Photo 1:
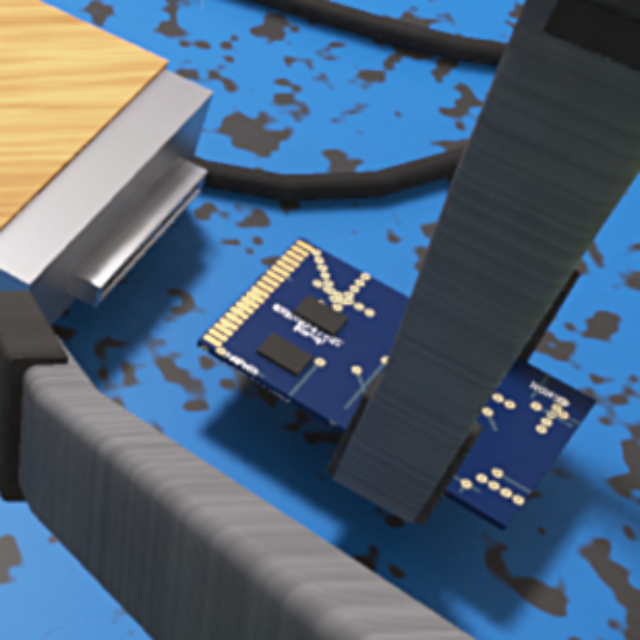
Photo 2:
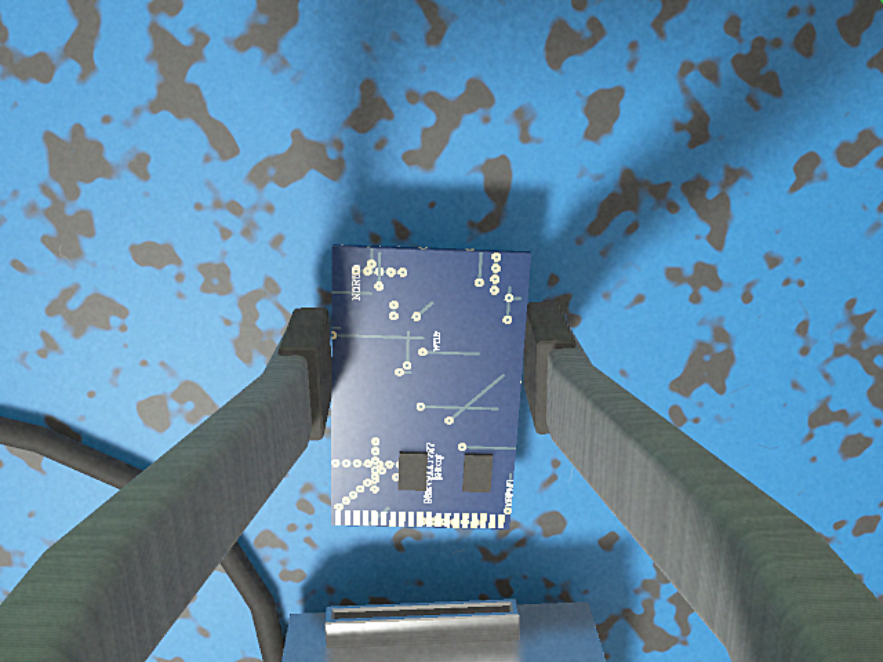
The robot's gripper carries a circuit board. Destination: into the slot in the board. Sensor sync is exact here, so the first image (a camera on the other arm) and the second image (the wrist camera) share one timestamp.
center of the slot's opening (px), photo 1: [153, 237]
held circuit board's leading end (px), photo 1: [249, 289]
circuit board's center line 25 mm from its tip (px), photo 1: [360, 353]
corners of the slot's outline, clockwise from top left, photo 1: [202, 181], [199, 190], [102, 297], [104, 288]
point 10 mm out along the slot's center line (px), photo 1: [196, 260]
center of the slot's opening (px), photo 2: [422, 610]
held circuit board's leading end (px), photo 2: [420, 526]
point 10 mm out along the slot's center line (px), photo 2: [421, 573]
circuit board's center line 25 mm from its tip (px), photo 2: [424, 424]
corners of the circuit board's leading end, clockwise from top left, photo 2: [332, 522], [508, 526], [509, 530], [331, 525]
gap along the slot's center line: 22.2 mm
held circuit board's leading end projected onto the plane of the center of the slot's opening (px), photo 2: [423, 609]
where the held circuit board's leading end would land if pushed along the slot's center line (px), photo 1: [152, 239]
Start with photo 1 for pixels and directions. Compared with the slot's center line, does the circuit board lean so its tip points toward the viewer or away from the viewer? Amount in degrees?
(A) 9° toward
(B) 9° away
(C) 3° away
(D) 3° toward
C
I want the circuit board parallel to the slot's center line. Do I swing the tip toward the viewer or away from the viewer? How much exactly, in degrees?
toward, 3°
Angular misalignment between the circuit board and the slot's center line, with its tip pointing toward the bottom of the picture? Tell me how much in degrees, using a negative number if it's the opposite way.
-2
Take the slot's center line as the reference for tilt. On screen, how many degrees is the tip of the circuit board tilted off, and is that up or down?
2°, up
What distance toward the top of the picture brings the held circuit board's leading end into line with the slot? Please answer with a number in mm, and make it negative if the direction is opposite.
0.3
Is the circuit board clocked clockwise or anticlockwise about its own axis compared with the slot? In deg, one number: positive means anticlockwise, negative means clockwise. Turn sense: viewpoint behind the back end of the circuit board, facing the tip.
-1
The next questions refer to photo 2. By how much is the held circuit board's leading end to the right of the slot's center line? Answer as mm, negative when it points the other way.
0.2
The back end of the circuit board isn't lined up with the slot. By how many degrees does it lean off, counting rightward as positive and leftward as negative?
+4°
